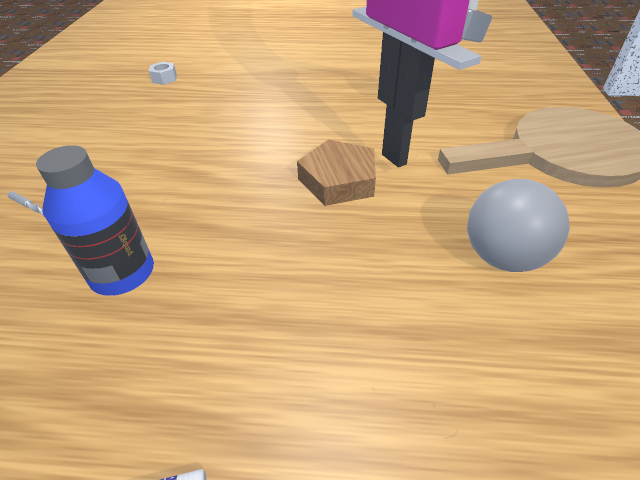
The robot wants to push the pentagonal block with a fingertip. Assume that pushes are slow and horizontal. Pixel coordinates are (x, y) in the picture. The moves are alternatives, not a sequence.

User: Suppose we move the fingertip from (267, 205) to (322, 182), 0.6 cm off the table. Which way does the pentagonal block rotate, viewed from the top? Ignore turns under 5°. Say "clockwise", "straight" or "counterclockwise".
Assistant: straight

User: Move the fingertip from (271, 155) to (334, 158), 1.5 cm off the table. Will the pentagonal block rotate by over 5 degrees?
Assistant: Yes

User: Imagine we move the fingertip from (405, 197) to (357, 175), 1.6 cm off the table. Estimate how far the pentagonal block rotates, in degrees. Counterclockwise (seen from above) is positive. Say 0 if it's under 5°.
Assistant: 0

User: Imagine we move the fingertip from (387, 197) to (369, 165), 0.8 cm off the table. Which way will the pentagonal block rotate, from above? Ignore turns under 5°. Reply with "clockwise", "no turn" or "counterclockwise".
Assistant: counterclockwise

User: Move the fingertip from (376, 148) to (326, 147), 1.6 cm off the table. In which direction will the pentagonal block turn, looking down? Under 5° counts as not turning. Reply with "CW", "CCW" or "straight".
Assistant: CCW

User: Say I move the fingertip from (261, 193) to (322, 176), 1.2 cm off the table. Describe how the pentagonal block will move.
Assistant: It slides along with almost no turn.
